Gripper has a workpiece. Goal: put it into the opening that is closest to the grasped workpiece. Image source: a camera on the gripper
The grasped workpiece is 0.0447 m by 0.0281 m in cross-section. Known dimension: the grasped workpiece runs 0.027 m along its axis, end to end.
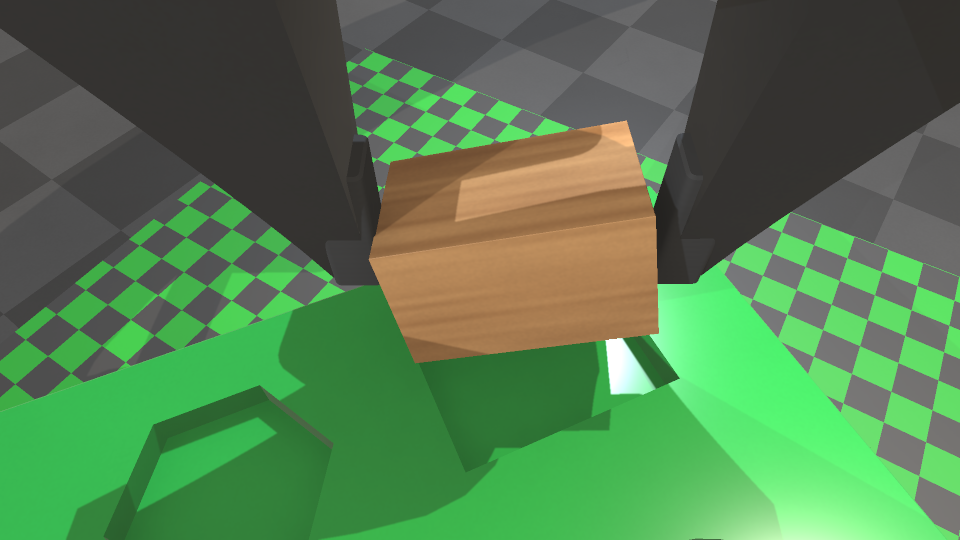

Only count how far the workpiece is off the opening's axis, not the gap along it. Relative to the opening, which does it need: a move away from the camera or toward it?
toward
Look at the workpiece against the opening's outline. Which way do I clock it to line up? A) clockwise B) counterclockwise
B
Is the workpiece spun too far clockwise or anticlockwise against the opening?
clockwise
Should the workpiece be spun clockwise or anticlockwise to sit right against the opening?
anticlockwise
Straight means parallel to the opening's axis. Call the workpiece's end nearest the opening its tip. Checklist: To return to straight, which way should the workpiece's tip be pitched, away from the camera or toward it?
The tip should be pitched 9° away from the camera.
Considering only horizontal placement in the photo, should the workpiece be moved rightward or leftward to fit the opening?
It should be moved rightward.
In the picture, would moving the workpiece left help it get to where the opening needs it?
No
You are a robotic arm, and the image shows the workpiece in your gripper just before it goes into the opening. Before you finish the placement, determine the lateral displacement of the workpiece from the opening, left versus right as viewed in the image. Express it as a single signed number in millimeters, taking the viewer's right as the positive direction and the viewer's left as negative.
-3.8 mm
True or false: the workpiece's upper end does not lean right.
true
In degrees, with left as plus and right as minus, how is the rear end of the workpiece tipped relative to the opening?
+13°
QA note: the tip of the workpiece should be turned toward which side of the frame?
Left
